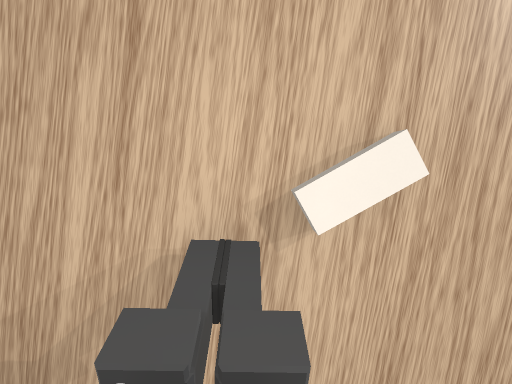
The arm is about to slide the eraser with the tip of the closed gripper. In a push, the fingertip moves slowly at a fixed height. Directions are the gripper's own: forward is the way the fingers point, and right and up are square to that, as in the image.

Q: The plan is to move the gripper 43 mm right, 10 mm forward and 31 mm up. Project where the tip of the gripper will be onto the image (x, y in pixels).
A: [324, 186]

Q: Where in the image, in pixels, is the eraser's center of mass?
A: [357, 182]

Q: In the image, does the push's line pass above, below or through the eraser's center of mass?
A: Above it

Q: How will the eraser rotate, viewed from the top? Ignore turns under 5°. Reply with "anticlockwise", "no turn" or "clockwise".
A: clockwise
